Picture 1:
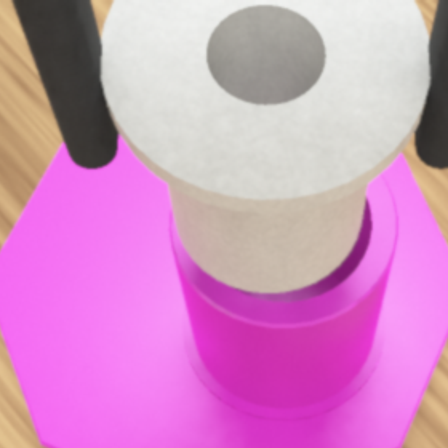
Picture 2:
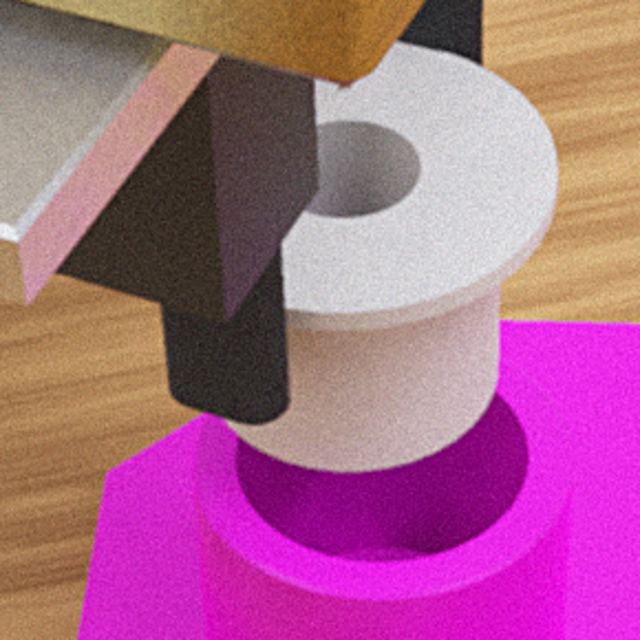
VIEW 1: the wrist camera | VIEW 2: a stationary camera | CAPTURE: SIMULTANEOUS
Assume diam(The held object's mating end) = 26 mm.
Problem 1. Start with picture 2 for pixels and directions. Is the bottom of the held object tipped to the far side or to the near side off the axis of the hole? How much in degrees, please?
Far side, 0.7°

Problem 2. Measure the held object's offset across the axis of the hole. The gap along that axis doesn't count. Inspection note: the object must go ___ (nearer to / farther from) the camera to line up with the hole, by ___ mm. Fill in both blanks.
Nearer to, 3.6 mm

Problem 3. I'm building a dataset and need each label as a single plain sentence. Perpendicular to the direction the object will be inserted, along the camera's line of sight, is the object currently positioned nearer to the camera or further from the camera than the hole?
It is positioned further from the camera.

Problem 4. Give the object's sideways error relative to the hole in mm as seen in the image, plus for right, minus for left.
-2.5 mm

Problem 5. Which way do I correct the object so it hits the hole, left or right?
right
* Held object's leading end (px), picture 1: (268, 207)
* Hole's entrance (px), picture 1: (283, 221)
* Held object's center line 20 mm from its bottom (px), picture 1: (266, 79)
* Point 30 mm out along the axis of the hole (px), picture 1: (283, 30)
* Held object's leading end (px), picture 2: (351, 365)
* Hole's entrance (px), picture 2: (381, 454)
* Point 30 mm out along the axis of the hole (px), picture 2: (377, 199)
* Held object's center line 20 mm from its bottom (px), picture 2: (346, 195)
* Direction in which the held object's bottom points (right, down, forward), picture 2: [0.07, 0.70, 0.71]
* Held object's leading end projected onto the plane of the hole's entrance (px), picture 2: (353, 426)
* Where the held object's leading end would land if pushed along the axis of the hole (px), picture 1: (269, 244)

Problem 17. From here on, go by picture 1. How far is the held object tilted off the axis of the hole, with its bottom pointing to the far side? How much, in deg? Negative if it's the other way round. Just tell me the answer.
0.0
